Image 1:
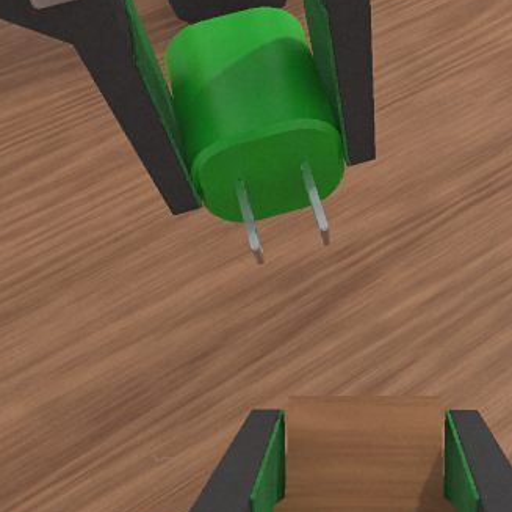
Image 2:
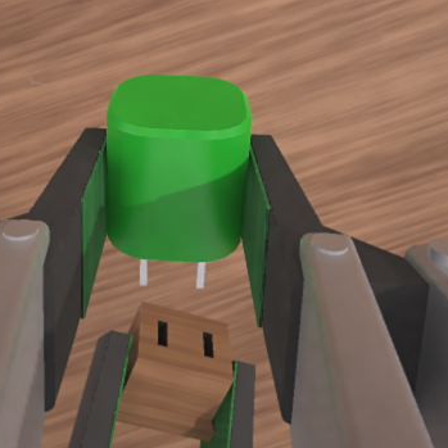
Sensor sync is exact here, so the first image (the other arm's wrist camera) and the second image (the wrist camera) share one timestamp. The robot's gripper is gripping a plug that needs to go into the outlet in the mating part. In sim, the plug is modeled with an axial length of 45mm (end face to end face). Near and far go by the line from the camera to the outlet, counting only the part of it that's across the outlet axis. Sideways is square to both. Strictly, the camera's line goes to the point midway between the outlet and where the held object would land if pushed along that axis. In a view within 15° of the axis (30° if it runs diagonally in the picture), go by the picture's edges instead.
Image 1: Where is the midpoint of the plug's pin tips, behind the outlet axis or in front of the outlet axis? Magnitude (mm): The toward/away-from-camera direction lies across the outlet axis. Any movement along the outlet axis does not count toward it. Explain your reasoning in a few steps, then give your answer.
Image 1: tip at (292, 247), outlet at (364, 408)
Image 2: tip at (171, 277), outlet at (185, 339)
Let g be the gap along the axis, d the offset away from image 1's camera, and s the offset to the right in image 1
s ≈ -13.6 mm
In image 1 it looks 28.7 mm out along the axis: 0.97 g - 0.23 d - 0.01 s = 28.7
In image 2 it looks 9.5 mm out along the axis: 0.7 g + 0.65 d + 0.31 s = 9.5
Solving: g = 27.4 mm, d = -8.5 mm
So: 8.5 mm in front
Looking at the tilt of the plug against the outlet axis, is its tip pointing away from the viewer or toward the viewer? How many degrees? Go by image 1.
4 degrees toward
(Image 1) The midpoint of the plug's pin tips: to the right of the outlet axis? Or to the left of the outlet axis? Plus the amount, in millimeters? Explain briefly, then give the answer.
Tip at (292, 247), outlet at (364, 408)
Gap along the axis ≈ 27.4 mm
Pushed straight in, it lands at (286, 395)
Its miss has a component of 78.4 px to the left
Scale that way ≈ 5.78 px/mm
Offset = 78.4 / 5.78 = 13.6 mm
So: 13.6 mm left
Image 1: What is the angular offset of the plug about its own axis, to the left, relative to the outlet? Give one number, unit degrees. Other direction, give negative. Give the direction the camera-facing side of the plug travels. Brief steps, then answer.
Across its tip, its midline runs from (254, 258) to (330, 237)
Matched to the outlet, that would run from (254, 257) to (330, 237)
So it's rolled about 2° to the left
So: 2
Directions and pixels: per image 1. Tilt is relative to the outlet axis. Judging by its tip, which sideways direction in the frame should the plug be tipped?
Left
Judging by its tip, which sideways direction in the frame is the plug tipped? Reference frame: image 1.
Right
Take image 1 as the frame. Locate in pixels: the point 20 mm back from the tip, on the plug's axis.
(267, 159)
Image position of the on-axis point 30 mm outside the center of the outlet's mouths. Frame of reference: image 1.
(365, 256)
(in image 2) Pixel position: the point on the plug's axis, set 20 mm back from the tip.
(175, 204)
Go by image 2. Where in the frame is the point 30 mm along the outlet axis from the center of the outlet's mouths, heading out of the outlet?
(226, 255)
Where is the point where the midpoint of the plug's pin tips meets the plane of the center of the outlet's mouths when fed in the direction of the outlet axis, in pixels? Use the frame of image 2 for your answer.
(136, 358)
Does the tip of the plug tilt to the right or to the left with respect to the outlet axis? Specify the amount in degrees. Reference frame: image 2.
16 degrees right
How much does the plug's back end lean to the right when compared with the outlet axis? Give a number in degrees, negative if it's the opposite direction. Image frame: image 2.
-16
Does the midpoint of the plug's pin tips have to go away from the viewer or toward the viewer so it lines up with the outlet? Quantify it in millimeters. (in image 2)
13.0 mm away
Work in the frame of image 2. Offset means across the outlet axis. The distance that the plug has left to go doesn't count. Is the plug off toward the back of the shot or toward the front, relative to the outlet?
Toward the front
